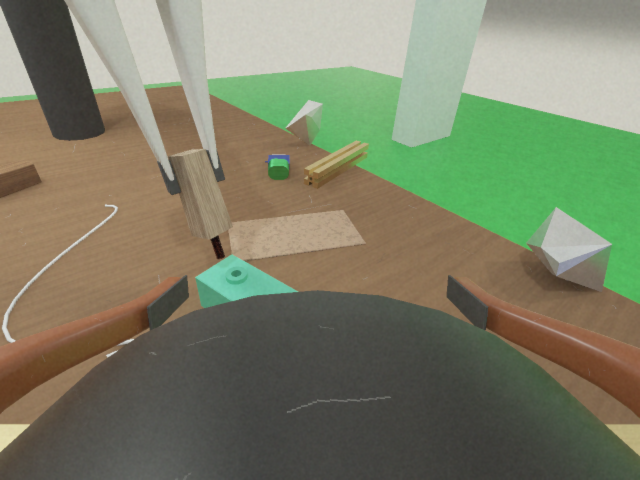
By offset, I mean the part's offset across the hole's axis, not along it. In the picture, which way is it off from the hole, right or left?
left

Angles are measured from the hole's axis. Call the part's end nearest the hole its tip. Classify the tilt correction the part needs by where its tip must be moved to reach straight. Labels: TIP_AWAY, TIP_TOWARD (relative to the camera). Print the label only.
TIP_AWAY

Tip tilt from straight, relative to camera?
14° toward the camera.

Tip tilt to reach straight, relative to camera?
14° away from the camera.

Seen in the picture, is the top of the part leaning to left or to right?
left

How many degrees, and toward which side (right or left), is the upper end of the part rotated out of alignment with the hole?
9° to the left

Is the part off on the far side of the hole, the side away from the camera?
Yes

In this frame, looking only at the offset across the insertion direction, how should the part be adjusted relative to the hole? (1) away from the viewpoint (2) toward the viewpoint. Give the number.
2
